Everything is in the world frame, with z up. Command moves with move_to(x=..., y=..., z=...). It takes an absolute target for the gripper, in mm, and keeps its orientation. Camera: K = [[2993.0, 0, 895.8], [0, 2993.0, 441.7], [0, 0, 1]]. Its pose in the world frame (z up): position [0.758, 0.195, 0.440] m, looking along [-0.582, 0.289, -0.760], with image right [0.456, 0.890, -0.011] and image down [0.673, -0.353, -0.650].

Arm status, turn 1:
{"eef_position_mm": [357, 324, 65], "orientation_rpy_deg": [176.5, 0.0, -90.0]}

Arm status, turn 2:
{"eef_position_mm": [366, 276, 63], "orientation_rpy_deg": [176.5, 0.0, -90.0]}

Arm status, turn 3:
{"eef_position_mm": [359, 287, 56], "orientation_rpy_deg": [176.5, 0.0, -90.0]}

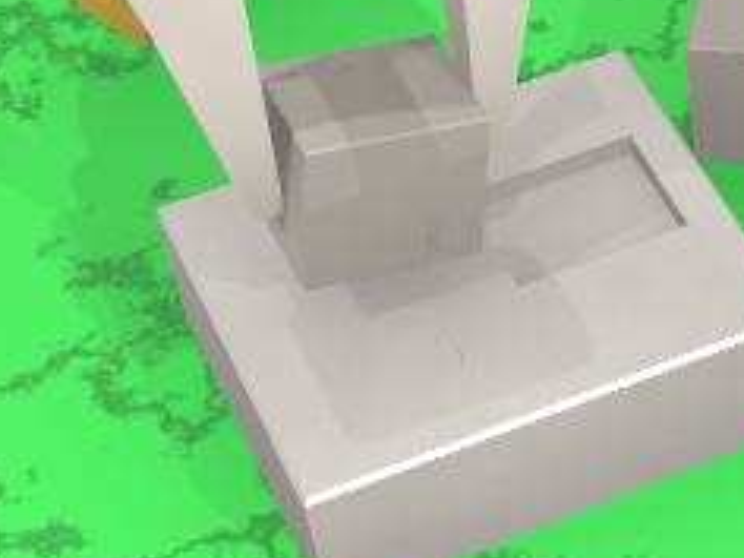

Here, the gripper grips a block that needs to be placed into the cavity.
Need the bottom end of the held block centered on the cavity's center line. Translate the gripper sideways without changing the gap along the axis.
move_to(x=362, y=327, z=56)

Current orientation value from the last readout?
[176.5, 0.0, -90.0]

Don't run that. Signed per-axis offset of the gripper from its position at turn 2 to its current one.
[-7, 11, -7]
